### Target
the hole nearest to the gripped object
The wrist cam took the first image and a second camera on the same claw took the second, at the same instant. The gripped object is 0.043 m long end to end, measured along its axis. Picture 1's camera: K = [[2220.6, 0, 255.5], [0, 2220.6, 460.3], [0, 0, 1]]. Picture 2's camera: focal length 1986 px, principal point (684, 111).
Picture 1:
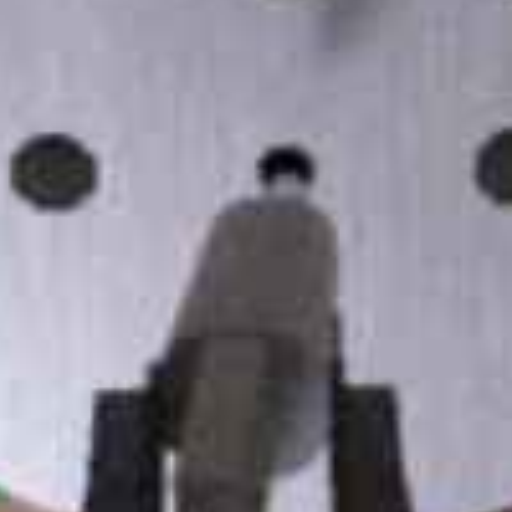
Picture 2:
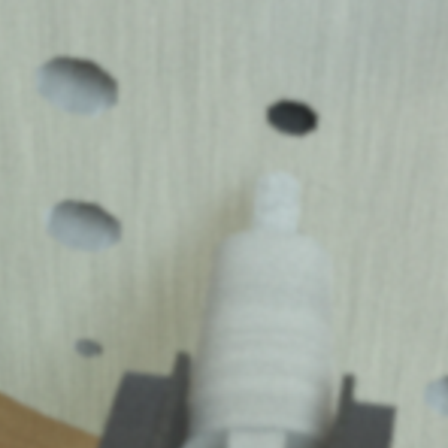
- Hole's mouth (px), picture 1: (285, 170)
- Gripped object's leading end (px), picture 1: (287, 196)
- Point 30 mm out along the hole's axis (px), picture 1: (291, 383)
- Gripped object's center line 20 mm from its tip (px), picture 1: (256, 339)
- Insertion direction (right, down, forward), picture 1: [0.00, -0.57, 0.82]
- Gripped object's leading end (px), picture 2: (277, 185)
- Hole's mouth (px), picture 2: (292, 118)
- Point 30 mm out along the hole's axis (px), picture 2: (224, 408)
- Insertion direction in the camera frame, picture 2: [0.03, -0.71, 0.71]
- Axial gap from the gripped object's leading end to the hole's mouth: 6.6 mm
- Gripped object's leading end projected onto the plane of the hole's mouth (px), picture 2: (291, 128)
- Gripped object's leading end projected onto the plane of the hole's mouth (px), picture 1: (286, 155)
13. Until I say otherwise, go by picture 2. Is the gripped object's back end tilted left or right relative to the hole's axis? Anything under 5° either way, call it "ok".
Right
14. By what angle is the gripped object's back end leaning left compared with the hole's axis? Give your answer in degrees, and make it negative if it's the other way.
-7
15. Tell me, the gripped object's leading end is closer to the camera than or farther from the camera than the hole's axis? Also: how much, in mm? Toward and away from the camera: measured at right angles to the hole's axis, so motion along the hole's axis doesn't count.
1.3 mm farther
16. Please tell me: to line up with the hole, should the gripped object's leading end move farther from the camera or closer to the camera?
Closer
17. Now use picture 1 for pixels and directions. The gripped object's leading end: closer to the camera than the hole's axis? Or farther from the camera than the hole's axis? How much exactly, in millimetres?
1.3 mm closer
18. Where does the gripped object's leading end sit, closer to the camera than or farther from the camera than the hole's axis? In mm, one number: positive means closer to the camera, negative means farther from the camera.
+1.3
